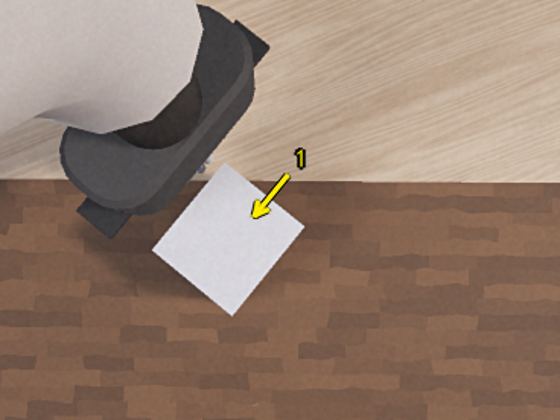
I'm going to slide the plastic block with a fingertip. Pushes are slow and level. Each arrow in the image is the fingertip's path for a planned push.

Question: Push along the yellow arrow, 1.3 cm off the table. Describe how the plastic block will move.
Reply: It slides along with almost no turn.
